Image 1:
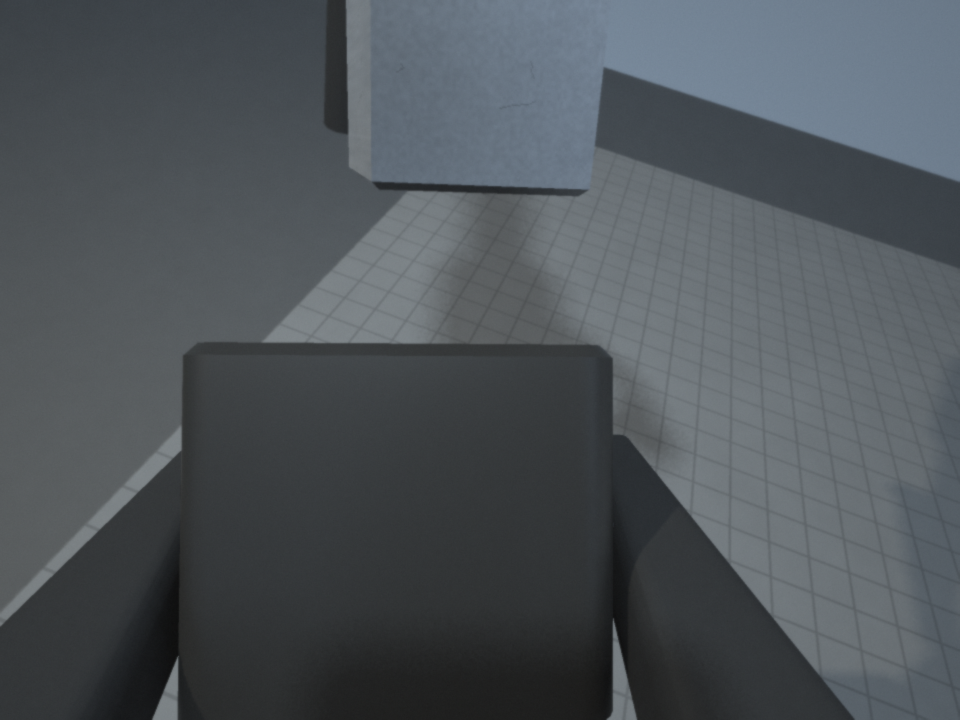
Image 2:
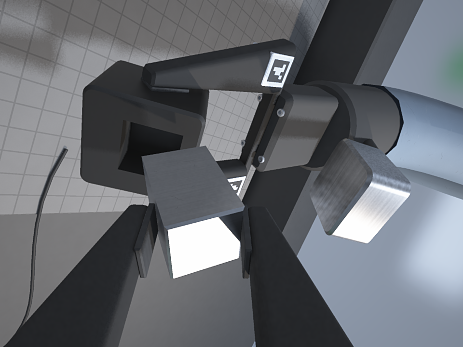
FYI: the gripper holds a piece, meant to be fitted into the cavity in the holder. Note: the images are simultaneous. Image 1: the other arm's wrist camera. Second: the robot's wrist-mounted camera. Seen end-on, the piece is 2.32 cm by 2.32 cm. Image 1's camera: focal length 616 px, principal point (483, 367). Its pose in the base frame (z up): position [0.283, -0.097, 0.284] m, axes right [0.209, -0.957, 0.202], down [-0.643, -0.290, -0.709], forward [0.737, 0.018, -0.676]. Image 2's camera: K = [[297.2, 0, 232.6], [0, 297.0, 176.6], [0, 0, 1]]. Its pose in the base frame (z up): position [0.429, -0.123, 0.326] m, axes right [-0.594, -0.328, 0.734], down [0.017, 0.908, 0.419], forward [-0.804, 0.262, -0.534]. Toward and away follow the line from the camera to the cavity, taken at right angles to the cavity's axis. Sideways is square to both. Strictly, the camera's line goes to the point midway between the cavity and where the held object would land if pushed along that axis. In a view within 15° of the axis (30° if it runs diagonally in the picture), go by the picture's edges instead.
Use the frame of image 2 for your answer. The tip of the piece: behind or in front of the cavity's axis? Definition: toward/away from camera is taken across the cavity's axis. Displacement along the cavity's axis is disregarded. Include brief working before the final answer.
Image 2: tip at (176, 175), cavity at (149, 153)
Image 1: tip at (457, 184), cavity at (419, 351)
Let g be the gap along the axis, d the offset away from image 2's camera, and s the offset to the right in image 2
s ≈ 12.9 mm
In image 2 it looks 4.0 mm out along the axis: 0.54 g + 0.84 d - 0.08 s = 4.0
In image 1 it looks 19.9 mm out along the axis: 1.0 g - 0.01 d + 0.05 s = 19.9
Solving: g = 19.2 mm, d = -6.3 mm
Final answer: in front
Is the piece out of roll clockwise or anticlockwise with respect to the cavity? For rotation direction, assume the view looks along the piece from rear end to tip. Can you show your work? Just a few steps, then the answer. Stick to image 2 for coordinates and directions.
Across its tip, its midline runs from (147, 181) to (203, 170)
Matched to the cavity, that would run from (147, 174) to (202, 175)
So it's rolled about 15° anticlockwise
Final answer: anticlockwise
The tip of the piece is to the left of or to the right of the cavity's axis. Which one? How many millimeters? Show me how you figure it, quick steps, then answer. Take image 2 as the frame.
Tip at (176, 175), cavity at (149, 153)
Gap along the axis ≈ 19.3 mm
Pushed straight in, it lands at (182, 150)
Its miss has a component of 30.4 px to the right
Scale that way ≈ 2.35 px/mm
Offset = 30.4 / 2.35 = 12.9 mm
Final answer: right, 12.9 mm
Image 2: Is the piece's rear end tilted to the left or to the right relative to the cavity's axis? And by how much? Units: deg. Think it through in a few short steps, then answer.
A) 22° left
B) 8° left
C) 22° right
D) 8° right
Tip at (176, 175)
30 mm back along its center line: (200, 230)
If it were straight, that would be at (163, 231)
The difference has a component of 35.9 px to the right
At about 3.27 px/mm, that's 35.9 / 3.27 = 11.0 mm
Its rear end leans asin(11.0 / 30) = 22° that way, so its tip points to the left
Final answer: C
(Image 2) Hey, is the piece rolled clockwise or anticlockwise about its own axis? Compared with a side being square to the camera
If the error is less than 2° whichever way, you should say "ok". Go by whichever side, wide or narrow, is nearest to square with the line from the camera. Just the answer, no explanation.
clockwise
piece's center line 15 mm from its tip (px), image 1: (463, 43)
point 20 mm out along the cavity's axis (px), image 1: (420, 209)
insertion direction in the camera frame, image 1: [0.00, 1.00, -0.02]
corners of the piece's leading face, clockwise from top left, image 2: (143, 156), (202, 146), (203, 190), (151, 202)
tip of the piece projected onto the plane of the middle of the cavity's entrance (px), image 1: (456, 346)
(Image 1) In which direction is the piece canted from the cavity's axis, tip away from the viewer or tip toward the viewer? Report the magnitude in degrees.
away, 22°
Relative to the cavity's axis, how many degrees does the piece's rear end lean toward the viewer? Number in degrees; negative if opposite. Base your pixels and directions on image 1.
+22
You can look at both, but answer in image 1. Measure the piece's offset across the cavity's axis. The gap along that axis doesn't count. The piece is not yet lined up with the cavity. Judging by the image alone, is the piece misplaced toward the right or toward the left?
Toward the right
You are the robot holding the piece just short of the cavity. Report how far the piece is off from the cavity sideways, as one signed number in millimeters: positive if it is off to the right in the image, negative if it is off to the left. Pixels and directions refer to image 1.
+4.8 mm
